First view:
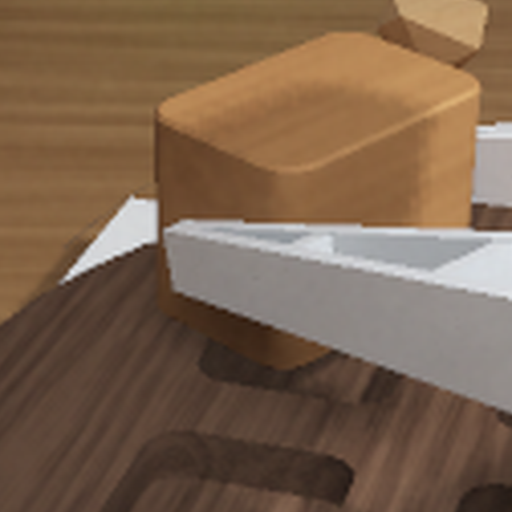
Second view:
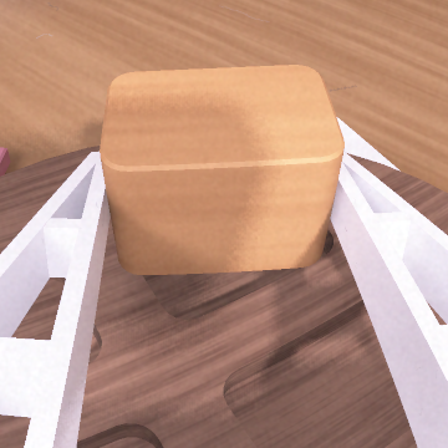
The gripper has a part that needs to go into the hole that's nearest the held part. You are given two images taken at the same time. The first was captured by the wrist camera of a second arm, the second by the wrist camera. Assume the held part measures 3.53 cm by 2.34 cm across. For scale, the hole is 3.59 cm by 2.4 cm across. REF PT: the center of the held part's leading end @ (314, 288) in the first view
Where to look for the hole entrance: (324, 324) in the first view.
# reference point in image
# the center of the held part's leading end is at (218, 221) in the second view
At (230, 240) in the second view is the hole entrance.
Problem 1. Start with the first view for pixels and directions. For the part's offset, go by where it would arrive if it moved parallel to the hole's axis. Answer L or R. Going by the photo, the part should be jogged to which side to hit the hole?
R
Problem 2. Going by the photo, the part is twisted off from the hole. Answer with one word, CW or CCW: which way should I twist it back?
CCW
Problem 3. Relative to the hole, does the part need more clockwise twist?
No.
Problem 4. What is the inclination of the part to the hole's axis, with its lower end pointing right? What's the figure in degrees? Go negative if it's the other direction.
1
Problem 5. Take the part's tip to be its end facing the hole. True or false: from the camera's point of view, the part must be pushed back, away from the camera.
True
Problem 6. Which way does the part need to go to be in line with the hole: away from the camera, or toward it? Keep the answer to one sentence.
It needs to go away from the camera.
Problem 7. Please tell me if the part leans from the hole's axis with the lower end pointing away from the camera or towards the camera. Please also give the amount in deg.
3° away
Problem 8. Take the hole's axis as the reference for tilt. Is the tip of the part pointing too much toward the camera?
No
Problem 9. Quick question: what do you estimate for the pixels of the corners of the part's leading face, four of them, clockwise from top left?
(147, 305), (340, 211), (474, 272), (284, 376)
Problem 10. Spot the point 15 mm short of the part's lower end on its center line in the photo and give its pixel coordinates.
(317, 177)
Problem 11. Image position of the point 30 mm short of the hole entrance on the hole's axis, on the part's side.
(335, 96)
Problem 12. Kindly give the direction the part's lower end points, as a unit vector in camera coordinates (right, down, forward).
[-0.04, 0.85, 0.52]
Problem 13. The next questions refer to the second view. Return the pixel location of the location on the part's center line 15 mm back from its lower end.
(219, 161)
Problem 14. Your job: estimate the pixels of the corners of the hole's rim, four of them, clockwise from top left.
(115, 232), (271, 170), (343, 245), (176, 328)
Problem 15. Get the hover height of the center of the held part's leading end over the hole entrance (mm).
5.9
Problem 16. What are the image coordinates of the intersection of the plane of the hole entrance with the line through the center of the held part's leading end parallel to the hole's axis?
(216, 242)
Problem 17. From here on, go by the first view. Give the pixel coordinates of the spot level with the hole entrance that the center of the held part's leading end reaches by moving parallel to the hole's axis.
(312, 331)
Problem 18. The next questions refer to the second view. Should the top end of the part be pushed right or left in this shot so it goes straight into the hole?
Right.
